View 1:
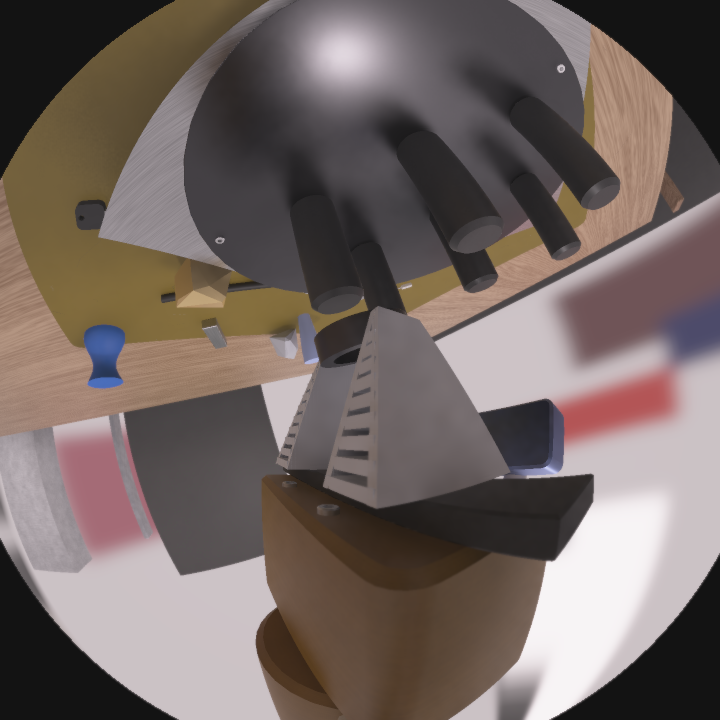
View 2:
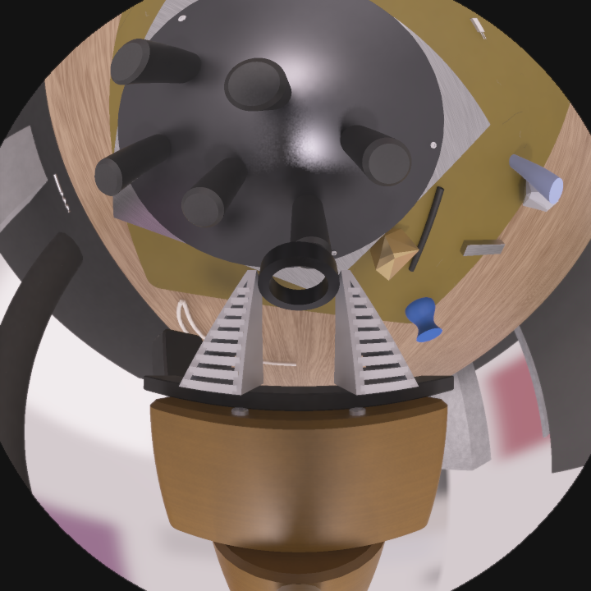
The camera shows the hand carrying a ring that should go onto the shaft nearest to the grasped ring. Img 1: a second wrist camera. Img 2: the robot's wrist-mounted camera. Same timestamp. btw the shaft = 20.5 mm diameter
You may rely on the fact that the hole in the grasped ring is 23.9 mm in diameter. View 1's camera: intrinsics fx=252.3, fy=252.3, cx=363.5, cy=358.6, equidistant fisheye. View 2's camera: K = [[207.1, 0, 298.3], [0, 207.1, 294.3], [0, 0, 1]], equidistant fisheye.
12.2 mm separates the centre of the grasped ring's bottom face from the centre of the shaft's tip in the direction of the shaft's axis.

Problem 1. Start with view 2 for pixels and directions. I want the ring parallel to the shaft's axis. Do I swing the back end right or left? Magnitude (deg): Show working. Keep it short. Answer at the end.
Leading end at (298, 271)
10 mm back along its center line: (298, 289)
If it were straight, that would be at (298, 289)
The difference has a component of 0.0 px left
At about 2.52 px/mm, that's 0.0 / 2.52 = 0.0 mm
Its back end leans asin(0.0 / 10) = 0° that way
So: 0 degrees
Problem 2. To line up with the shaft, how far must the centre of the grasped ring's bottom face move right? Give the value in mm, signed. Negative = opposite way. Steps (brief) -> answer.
Leading end at (298, 271), shaft at (310, 256)
Gap along the axis ≈ 12.2 mm
Pushed straight on, it lands at (298, 253)
Its miss has a component of 12.0 px left
Scale that way ≈ 2.12 px/mm
Offset = 12.0 / 2.12 = 5.7 mm
So: 5.7
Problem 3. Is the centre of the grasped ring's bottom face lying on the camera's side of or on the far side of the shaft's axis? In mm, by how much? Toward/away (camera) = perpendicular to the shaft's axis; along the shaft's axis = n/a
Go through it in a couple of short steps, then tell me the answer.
View 2: leading end at (298, 271), shaft at (310, 256)
View 1: leading end at (360, 328), shaft at (339, 304)
Let g be the gap along the axis, d the offset away from view 2's camera, and s the offset to the right in view 2
s ≈ -5.7 mm
In view 2 it looks 6.3 mm out along the axis: 0.65 g + 0.76 d + 0.03 s = 6.3
In view 1 it looks 9.8 mm out along the axis: 0.93 g - 0.19 d + 0.33 s = 9.8
Solving: g = 12.2 mm, d = -1.9 mm
So: camera's side, 1.9 mm
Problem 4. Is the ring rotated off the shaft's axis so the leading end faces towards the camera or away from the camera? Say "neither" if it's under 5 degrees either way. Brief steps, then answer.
If it were straight, the ring would be seen about 45° from end-on
It's seen about 45° from end-on
Its back end leans 45 - 45 = 0°
So: neither
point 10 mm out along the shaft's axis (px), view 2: (311, 271)
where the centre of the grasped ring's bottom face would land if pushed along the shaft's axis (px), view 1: (350, 297)
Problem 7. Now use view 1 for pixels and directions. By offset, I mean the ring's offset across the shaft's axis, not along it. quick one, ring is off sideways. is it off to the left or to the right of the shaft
to the right
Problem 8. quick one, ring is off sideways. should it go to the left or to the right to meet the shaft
to the left
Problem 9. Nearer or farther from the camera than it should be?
nearer
